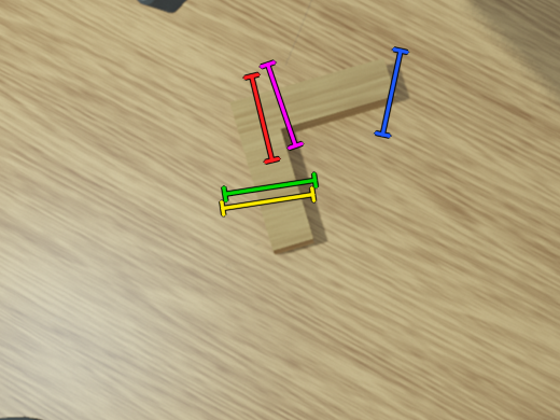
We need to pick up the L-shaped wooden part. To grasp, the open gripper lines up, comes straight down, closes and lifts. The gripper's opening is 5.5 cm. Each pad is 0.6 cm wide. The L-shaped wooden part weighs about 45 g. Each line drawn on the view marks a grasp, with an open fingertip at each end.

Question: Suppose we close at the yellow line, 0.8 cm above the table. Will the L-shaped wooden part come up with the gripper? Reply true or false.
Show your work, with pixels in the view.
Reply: Open fingertips: [222, 208] and [312, 194]
Way in: clear.
The fingers overlap it by 1.0 cm from their tips.
Width at the pads: 2.4 cm
Once gripped, the pads press on it head-on.
Weight: about 45 g
Center of mass: [298, 139], 3.9 cm horizontally from the middle of where it's gripped
The pads can hold that.
Answer: true
